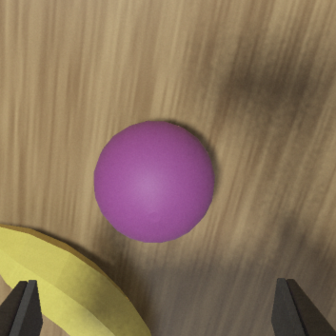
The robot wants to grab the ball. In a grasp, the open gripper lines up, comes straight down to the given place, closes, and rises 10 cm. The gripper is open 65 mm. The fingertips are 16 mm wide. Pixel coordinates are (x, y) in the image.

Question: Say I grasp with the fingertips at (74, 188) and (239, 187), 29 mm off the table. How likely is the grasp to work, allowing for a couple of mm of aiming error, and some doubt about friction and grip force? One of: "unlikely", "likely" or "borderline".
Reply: likely
